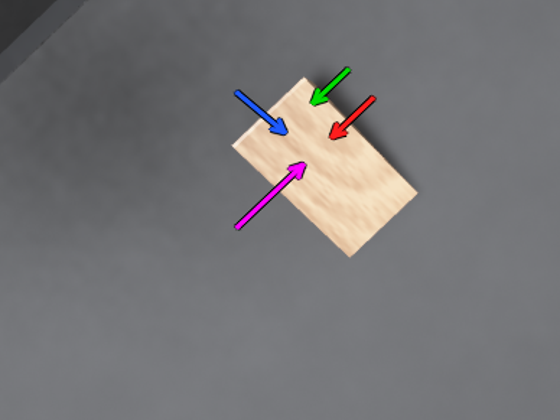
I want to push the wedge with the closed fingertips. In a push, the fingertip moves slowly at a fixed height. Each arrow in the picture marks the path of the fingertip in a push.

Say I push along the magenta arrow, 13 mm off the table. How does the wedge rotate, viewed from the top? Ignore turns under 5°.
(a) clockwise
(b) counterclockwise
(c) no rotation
c
